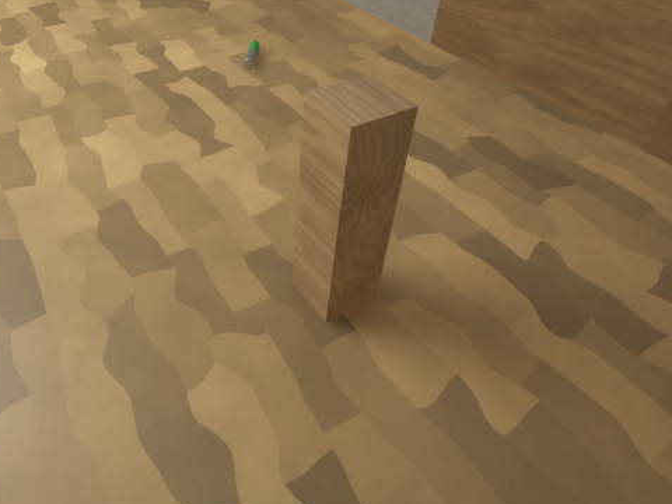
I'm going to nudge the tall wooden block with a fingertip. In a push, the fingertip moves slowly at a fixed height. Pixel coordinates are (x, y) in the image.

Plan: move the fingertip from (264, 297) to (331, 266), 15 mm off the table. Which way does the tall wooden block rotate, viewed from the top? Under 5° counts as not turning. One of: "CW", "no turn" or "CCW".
CW
